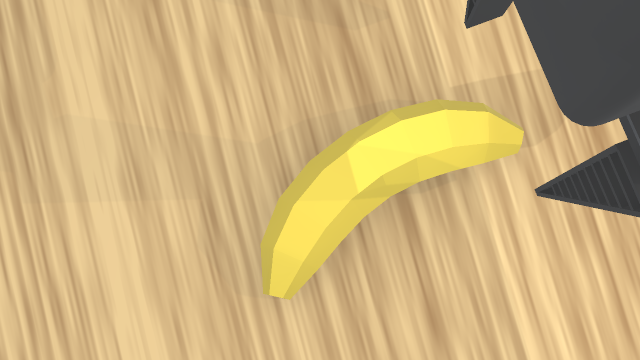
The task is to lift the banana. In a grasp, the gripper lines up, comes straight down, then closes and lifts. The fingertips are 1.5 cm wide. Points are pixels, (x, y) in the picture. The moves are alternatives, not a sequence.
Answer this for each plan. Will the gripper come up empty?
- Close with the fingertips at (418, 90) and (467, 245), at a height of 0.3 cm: No
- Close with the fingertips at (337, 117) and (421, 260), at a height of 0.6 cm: No
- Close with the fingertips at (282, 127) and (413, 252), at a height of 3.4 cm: Yes
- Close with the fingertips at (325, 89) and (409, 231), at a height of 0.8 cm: No
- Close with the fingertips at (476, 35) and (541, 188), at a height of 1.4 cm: Yes
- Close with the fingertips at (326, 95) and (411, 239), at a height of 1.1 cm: No
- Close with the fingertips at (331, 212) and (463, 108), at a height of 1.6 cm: Yes
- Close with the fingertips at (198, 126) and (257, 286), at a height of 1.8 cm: Yes
